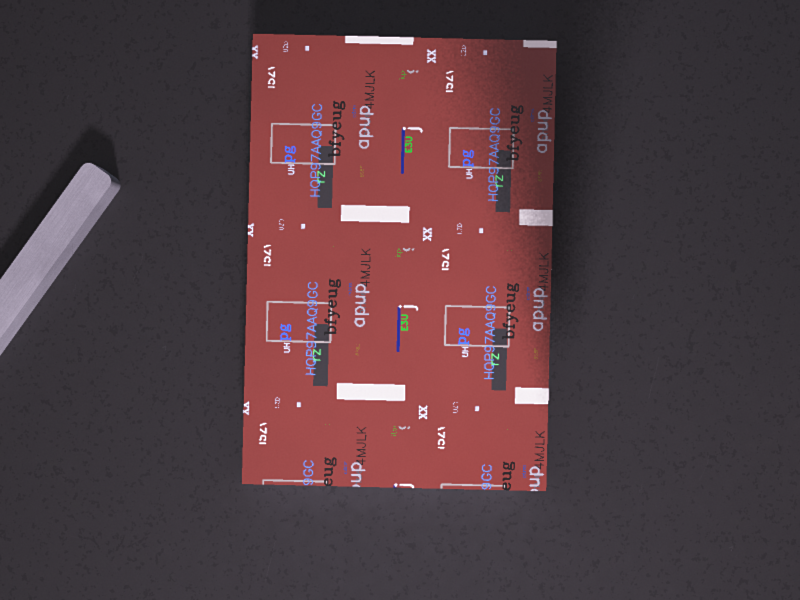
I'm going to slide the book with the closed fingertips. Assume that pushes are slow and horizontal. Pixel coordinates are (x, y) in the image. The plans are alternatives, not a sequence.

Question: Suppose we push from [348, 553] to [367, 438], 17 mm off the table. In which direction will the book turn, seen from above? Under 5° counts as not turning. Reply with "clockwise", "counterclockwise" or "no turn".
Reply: no turn

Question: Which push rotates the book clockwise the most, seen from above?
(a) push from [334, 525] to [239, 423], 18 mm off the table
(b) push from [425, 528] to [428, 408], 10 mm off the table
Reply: (a)

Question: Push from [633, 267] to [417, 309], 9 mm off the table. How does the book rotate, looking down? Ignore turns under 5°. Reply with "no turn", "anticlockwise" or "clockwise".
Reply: clockwise

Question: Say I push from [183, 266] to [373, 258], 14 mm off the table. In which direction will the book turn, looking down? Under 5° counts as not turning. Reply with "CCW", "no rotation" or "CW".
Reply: no rotation

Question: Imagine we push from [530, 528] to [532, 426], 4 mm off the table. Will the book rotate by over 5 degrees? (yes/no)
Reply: yes

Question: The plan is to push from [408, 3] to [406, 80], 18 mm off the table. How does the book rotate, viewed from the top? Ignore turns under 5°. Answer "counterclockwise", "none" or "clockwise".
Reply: none

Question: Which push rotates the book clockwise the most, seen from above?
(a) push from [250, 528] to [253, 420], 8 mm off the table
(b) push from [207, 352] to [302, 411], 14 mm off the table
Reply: (a)
